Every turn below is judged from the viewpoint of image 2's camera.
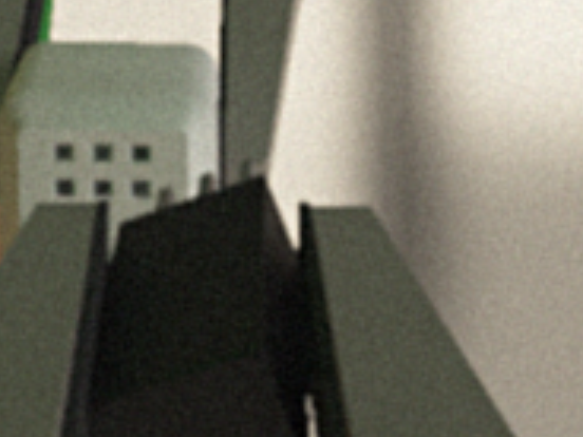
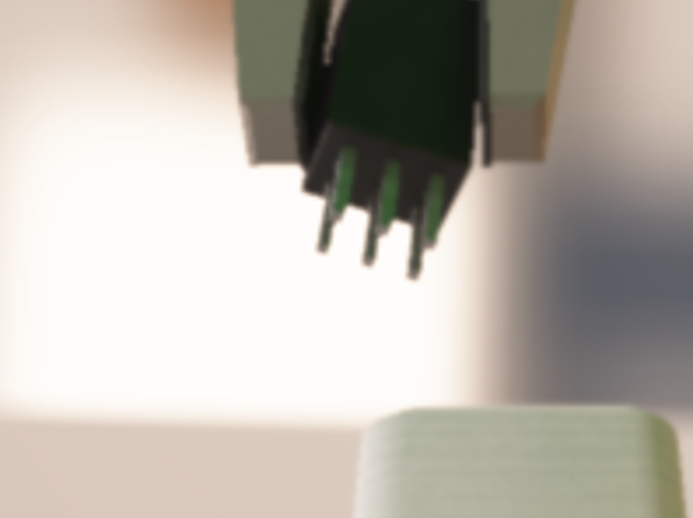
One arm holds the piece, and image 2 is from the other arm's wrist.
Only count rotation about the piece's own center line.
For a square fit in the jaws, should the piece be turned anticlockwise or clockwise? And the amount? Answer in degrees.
22° anticlockwise
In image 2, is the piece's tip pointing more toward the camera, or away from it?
Toward
